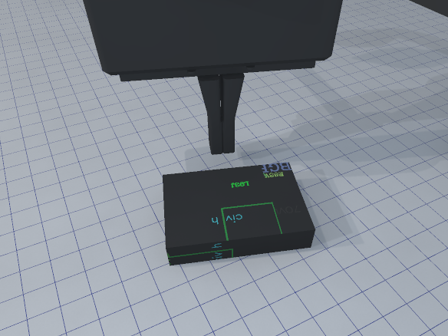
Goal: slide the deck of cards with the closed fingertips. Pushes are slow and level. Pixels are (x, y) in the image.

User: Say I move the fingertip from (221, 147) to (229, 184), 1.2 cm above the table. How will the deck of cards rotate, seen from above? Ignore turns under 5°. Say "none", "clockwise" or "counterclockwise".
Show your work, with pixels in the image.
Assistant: In the image, it goes mostly down.
The center of mass is at (233, 209).
The push's line passes through the center of mass.
Pushing down, through the center of mass, slides it with almost no turn.
Answer: none
